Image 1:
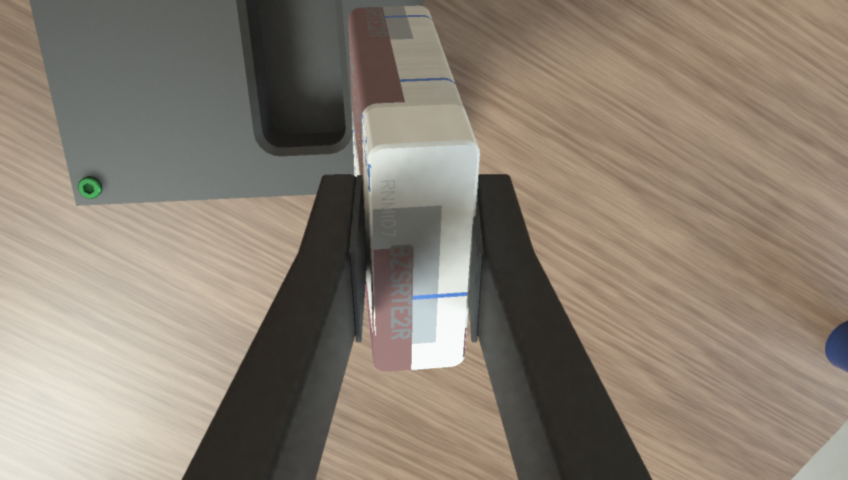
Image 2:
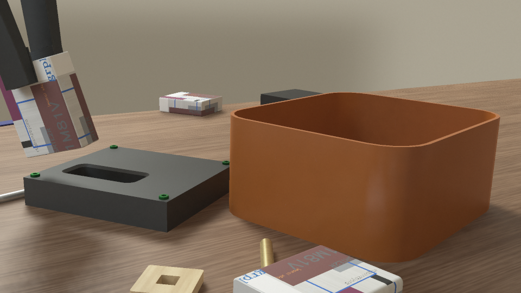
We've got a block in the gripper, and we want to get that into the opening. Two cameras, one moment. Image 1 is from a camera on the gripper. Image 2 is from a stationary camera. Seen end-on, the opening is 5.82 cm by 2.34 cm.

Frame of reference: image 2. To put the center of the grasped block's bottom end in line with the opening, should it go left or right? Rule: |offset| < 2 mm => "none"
Right
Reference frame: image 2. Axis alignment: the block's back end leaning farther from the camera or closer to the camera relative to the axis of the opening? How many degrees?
Farther, 5°
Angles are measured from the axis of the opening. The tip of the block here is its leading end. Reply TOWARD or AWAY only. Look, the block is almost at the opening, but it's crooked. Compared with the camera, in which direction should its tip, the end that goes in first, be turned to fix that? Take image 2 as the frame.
AWAY
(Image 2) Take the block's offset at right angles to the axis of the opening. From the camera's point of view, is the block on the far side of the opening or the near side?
The near side
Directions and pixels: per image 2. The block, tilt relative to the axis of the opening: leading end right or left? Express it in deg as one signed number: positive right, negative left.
16
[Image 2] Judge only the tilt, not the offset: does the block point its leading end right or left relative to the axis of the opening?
Right
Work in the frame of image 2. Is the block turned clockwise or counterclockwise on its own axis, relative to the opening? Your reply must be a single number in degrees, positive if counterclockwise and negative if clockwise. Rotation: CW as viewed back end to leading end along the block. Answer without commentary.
-3
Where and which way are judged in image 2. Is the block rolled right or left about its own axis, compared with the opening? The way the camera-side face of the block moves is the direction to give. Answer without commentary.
Left
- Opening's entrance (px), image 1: (293, 41)
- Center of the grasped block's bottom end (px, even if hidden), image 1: (390, 112)
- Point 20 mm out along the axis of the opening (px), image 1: (280, 52)
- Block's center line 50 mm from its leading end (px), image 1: (414, 234)
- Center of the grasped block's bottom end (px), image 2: (62, 148)
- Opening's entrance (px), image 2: (105, 172)
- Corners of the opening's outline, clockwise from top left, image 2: (61, 171), (82, 163), (149, 174), (130, 182)
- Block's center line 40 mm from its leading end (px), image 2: (41, 92)
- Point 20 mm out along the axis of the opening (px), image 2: (104, 145)
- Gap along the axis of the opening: 21.4 mm
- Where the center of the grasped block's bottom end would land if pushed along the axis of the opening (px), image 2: (64, 179)
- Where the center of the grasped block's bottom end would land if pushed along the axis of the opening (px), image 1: (392, 95)
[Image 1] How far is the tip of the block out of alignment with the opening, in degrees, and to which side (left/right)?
7 degrees, left
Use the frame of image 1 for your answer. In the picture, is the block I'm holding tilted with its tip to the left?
Yes
